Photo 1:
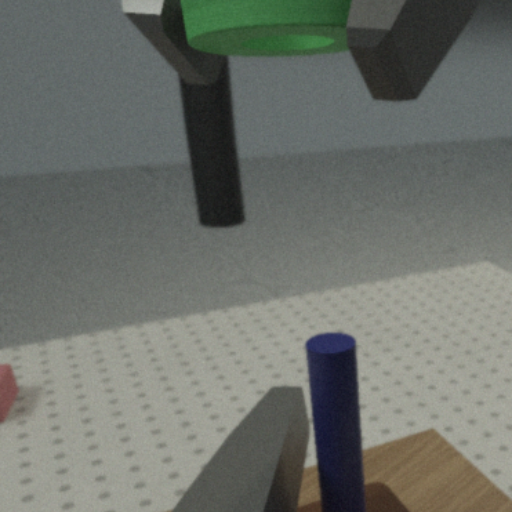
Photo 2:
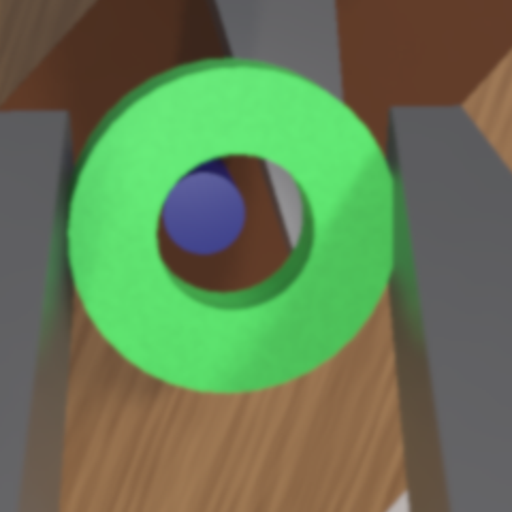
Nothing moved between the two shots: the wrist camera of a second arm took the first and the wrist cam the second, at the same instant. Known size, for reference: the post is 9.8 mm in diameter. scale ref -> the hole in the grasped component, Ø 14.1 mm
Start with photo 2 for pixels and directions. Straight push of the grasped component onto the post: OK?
Not yet. Swing the grasped component's back end 7° left and 8° up in the image, pivoting on its leading end. Shift the grasped component 4.8 mm down in the image. Then slide it straight on.
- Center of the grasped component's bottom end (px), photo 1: [288, 43]
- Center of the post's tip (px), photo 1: [330, 342]
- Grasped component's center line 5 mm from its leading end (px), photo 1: [283, 6]
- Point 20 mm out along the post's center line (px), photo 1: [323, 242]
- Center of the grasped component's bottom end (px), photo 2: [226, 217]
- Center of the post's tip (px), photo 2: [204, 213]
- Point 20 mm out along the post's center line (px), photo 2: [208, 231]
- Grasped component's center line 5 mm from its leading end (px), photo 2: [234, 230]
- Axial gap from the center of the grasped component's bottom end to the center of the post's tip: 52.8 mm
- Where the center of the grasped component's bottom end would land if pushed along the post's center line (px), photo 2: [210, 173]
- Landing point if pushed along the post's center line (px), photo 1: [316, 352]
